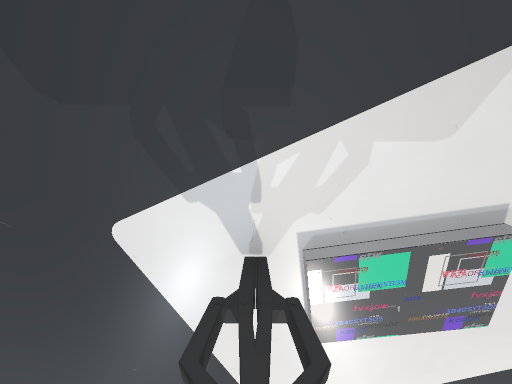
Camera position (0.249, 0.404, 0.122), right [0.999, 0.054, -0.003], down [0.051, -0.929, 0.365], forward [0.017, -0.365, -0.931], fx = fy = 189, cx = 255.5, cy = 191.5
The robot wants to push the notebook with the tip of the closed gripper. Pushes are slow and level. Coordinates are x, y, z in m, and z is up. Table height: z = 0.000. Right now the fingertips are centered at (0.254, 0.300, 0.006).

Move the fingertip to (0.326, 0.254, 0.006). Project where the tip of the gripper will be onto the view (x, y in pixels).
(336, 308)

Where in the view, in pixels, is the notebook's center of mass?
(399, 289)

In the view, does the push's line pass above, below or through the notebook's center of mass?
Below it

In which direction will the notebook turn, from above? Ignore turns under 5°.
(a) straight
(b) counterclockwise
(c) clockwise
b

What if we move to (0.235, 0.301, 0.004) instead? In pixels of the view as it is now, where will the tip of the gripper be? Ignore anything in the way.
(232, 258)

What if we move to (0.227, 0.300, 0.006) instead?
(221, 260)
